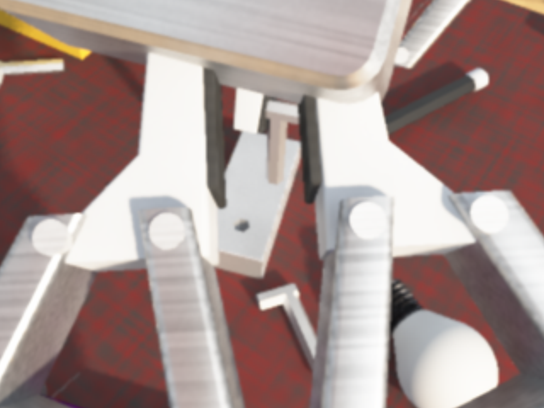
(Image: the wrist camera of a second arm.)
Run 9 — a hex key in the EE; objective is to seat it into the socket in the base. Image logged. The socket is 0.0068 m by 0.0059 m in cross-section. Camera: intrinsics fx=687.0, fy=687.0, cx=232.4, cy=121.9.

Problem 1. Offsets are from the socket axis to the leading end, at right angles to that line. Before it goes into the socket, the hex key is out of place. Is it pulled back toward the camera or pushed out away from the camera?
Pulled back
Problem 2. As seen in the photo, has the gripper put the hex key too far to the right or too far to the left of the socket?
It has put it too far to the right.
